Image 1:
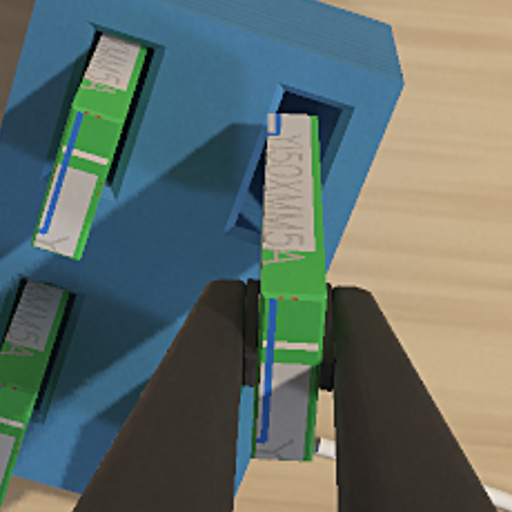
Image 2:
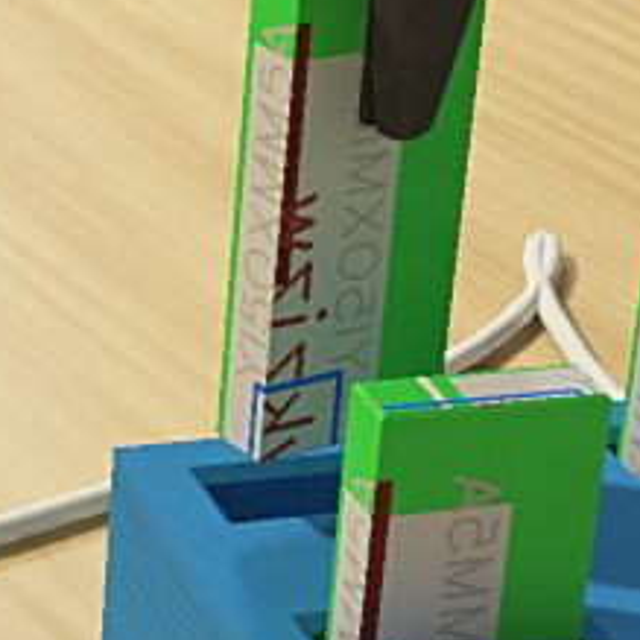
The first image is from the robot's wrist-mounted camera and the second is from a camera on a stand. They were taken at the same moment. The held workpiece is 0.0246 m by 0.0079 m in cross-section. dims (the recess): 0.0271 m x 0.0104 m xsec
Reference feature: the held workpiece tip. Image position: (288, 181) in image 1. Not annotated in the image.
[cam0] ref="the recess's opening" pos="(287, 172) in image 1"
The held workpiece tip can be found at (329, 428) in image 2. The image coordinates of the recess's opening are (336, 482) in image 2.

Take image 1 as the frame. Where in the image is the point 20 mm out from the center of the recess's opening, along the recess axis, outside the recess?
(287, 227)
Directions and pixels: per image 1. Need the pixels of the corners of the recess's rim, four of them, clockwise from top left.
(284, 93), (343, 112), (290, 247), (234, 229)
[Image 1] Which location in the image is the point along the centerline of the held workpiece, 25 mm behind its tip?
(288, 256)
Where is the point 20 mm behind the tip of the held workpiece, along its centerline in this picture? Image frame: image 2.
(345, 261)
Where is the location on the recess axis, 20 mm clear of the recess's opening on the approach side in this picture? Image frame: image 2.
(352, 318)
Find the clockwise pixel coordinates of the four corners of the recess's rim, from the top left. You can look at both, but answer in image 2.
(205, 472), (429, 450), (466, 491), (236, 516)
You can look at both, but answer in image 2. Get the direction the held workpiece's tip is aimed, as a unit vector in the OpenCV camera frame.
[-0.11, 0.91, 0.39]
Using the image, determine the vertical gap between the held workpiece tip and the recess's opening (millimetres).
7.0
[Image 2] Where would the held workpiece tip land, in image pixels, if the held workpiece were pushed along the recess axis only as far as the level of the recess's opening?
(323, 485)
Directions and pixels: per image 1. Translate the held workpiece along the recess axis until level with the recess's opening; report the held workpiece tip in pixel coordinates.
(288, 163)
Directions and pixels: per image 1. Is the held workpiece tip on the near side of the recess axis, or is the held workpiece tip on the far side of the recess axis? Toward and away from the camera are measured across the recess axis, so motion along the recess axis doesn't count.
Near side
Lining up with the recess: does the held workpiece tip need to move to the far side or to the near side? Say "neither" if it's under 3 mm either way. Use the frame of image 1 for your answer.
neither
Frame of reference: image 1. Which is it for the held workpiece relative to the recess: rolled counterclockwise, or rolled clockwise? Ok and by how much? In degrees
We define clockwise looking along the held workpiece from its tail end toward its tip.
15° counterclockwise
